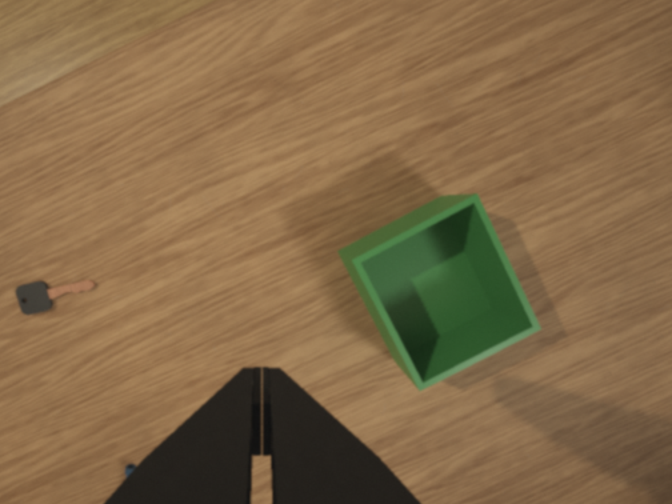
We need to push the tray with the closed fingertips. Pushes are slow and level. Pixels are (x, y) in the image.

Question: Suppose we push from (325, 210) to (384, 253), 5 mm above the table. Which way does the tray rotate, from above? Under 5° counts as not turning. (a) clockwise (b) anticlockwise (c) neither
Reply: c
